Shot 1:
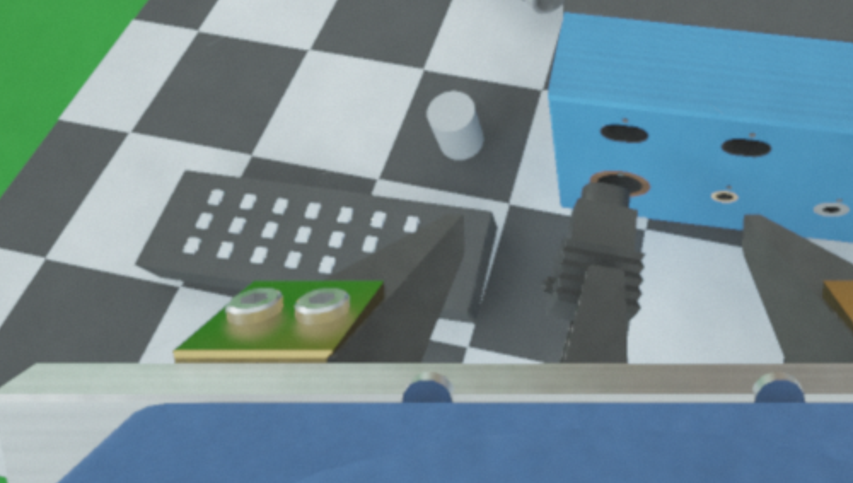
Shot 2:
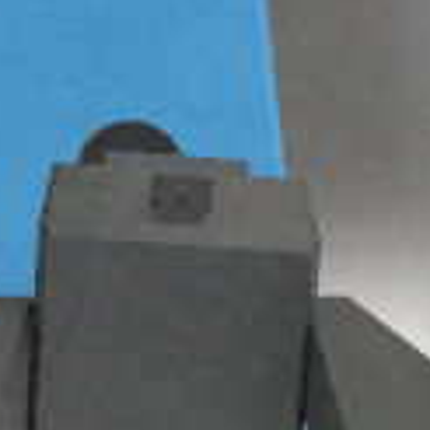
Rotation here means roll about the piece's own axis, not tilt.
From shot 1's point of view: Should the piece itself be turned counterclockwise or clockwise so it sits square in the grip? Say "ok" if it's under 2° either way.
counterclockwise
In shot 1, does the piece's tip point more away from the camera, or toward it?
away
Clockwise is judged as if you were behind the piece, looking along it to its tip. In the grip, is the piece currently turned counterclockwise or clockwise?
clockwise
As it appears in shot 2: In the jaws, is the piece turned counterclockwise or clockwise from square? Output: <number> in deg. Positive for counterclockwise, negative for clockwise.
-4
